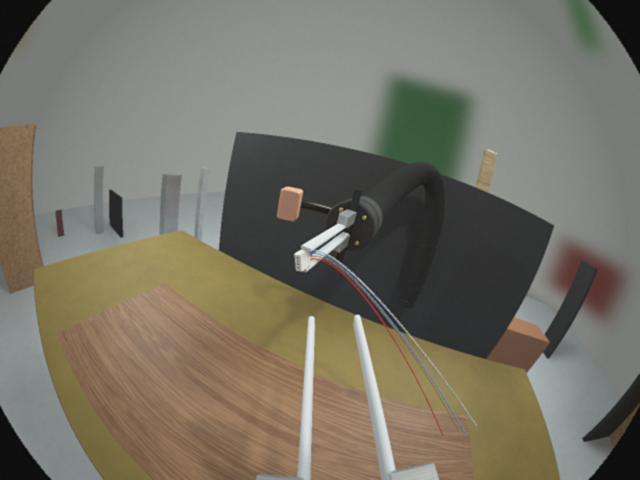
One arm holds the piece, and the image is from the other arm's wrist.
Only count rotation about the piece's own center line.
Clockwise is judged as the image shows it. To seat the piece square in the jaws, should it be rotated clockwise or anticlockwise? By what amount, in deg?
17° clockwise
